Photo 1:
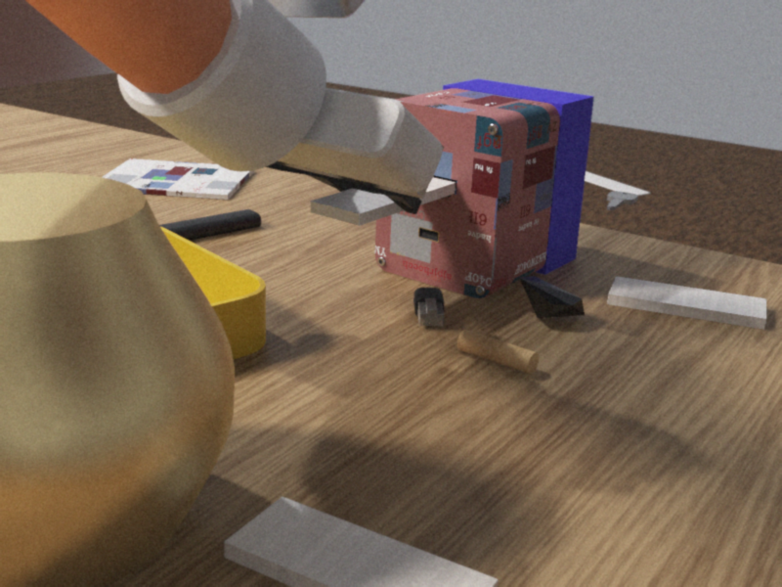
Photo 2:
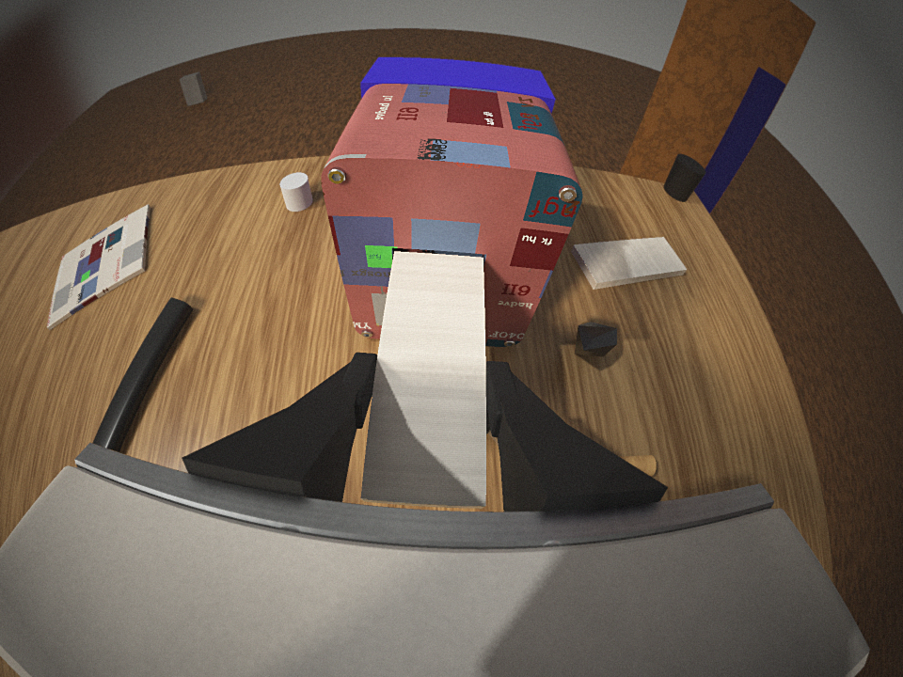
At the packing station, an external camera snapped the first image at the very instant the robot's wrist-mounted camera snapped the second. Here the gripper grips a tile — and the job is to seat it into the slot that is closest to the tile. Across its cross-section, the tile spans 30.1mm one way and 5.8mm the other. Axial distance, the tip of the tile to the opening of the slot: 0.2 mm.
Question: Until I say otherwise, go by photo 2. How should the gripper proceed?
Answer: It's lined up and straight, so push it straight in.
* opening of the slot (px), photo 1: (431, 181)
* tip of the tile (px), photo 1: (431, 182)
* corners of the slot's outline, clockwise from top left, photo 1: (407, 169), (457, 180), (456, 194), (407, 183)
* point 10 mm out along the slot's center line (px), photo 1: (420, 185)
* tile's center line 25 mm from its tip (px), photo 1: (403, 191)
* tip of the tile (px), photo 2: (438, 259)
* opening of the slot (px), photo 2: (438, 258)
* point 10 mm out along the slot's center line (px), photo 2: (436, 280)
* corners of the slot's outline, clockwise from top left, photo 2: (392, 248), (485, 254), (482, 269), (393, 262)
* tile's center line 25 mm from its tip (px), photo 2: (434, 319)
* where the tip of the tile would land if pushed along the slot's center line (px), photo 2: (438, 259)
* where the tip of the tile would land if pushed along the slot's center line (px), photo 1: (431, 182)
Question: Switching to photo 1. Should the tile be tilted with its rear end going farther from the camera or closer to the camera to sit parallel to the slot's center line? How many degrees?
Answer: 0°
